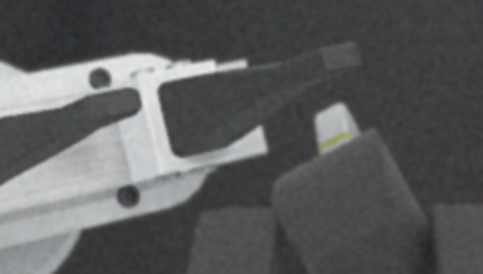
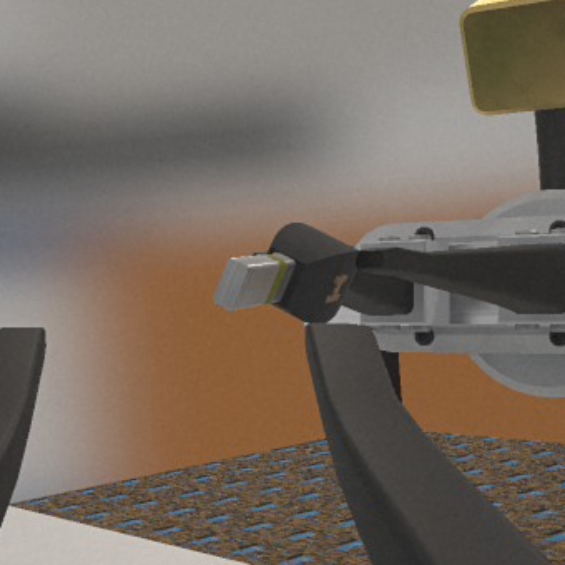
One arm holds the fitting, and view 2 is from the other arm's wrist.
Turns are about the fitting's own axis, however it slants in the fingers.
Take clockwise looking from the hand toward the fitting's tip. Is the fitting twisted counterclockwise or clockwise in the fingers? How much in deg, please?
27° counterclockwise
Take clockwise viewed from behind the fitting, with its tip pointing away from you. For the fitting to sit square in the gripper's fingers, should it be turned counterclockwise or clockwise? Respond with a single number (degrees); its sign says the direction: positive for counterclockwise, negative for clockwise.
-27
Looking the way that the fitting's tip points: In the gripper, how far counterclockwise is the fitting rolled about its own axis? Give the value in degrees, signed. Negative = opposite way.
27
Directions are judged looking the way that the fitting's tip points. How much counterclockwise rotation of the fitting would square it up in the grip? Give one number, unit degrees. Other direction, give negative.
-27
